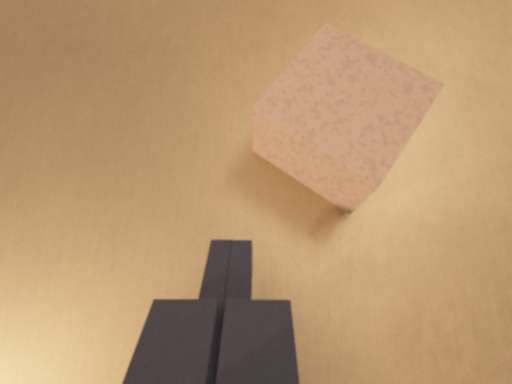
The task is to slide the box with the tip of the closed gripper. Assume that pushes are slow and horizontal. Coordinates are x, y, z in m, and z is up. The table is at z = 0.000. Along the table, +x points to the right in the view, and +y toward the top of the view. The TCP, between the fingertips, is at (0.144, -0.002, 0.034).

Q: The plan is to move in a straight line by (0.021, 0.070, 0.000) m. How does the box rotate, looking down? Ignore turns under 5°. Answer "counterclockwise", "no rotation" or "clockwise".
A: clockwise

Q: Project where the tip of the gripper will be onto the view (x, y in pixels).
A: (282, 96)

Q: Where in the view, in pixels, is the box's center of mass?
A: (338, 121)

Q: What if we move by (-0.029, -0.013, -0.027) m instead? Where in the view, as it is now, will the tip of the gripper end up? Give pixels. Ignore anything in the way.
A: (172, 291)

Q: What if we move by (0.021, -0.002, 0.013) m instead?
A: (292, 254)

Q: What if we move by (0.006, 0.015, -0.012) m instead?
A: (250, 221)

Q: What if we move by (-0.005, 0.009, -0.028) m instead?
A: (227, 241)

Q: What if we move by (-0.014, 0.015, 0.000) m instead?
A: (196, 213)
